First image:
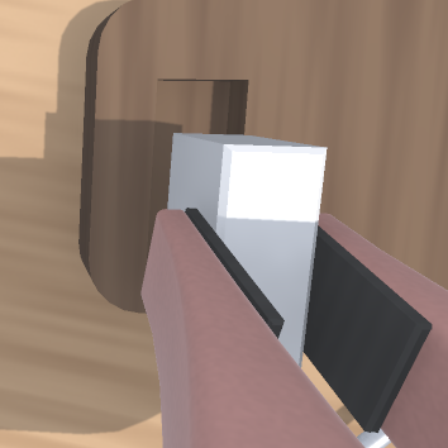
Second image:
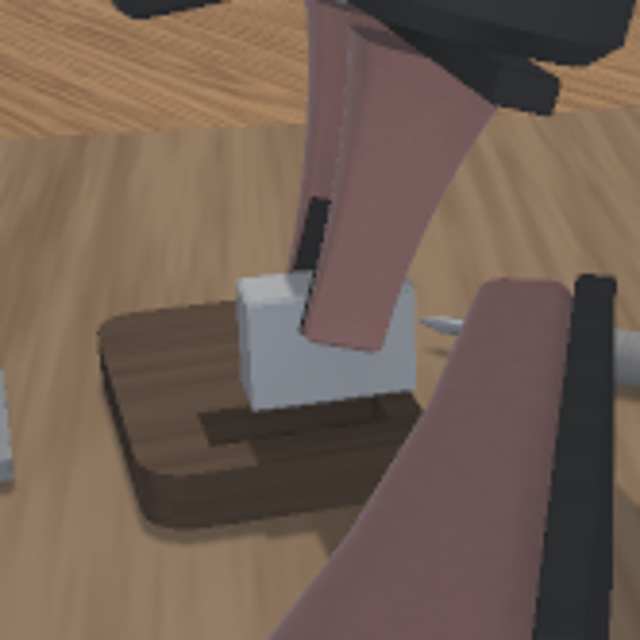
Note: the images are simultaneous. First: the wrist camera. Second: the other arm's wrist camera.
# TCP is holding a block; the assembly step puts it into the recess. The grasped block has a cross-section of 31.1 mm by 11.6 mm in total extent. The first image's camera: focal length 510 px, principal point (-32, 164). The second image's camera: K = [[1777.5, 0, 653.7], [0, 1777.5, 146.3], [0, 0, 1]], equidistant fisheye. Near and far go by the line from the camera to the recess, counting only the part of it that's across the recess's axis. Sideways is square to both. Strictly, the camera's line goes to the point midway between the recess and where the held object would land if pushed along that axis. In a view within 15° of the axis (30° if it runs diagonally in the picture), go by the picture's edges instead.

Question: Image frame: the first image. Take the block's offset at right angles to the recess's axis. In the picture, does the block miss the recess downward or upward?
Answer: It misses downward in the picture.
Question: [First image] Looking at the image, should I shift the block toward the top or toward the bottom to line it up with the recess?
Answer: Shift it toward the top of the image.
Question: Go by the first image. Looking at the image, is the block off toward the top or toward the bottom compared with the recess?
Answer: It's off toward the bottom of the image.
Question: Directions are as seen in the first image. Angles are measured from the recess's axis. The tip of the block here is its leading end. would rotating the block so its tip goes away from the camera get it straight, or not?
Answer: no
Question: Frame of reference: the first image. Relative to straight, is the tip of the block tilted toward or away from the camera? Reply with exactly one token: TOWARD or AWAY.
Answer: AWAY
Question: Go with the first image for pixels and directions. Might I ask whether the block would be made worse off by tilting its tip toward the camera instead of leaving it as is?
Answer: No
